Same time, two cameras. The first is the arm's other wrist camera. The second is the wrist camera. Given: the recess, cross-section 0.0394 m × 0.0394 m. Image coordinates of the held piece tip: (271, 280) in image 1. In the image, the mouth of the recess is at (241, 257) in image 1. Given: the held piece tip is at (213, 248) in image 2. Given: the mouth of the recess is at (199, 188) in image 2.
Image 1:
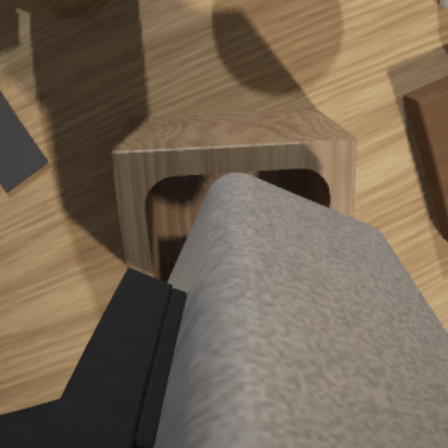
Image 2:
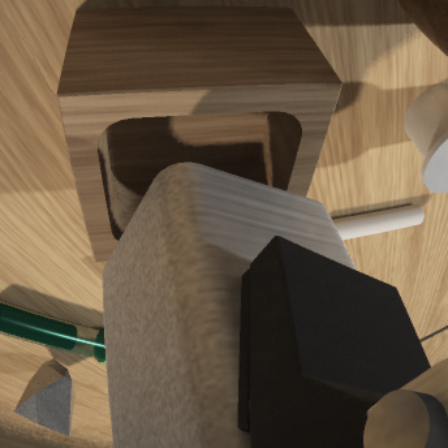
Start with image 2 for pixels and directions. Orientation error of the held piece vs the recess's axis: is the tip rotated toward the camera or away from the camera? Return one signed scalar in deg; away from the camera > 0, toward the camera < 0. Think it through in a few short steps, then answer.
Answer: Tip at (213, 248)
20 mm back along its center line: (235, 336)
If it were straight, that would be at (234, 341)
The difference has a component of 3.8 px toward the camera
At about 1.97 px/mm, that's 3.8 / 1.97 = 1.9 mm
Its back end leans asin(1.9 / 20) = 5° that way, so its tip points away from the camera
=> 5
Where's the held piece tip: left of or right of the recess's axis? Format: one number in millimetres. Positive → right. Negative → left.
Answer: 0.2
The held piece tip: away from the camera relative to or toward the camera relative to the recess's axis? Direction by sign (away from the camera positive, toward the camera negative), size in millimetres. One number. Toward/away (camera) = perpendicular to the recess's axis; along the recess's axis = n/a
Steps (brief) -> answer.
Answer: Image 2: tip at (213, 248), recess at (199, 188)
Image 1: tip at (271, 280), recess at (241, 257)
Let g be the gap along the axis, d the offset away from image 2's camera, and s the offset to the right in image 2
s ≈ 0.2 mm
In image 2 it looks 12.2 mm out along the axis: 0.76 g + 0.65 d = 12.2
In image 1 it looks 4.5 mm across the axis (right is positive): 1.0 d - 0.01 s = 4.5
Solving: g = 12.2 mm, d = 4.5 mm
=> 4.5
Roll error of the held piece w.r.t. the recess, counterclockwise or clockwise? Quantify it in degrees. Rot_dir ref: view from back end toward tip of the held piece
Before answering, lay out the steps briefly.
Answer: Across its tip, its midline runs from (125, 228) to (285, 262)
Matched to the recess, that would run from (120, 256) to (300, 237)
So it's rolled about 26° clockwise
=> clockwise, 26°
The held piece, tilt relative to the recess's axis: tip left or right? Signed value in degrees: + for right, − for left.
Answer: -1
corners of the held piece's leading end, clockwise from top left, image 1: (221, 162), (395, 234), (311, 368), (152, 317)
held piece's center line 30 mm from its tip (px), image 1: (288, 388)
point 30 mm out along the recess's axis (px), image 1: (264, 343)
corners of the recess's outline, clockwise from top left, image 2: (93, 120), (308, 109), (274, 233), (115, 249)
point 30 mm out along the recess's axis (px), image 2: (228, 321)
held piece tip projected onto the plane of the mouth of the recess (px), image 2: (203, 201)
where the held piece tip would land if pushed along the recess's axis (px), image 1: (261, 251)
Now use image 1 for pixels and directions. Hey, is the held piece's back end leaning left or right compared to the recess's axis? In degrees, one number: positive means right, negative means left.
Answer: -5
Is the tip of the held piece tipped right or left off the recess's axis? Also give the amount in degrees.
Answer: right, 5°
